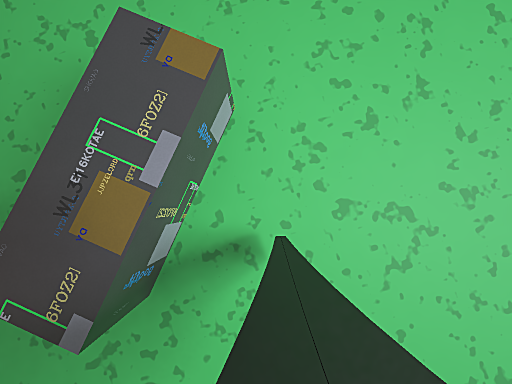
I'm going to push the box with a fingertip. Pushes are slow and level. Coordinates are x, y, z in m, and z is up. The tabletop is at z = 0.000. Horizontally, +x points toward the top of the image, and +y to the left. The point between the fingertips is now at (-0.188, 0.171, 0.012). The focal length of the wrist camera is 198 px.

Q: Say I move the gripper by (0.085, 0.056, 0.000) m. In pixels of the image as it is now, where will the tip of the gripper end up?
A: (181, 99)

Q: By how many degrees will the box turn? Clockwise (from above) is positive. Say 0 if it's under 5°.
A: -27
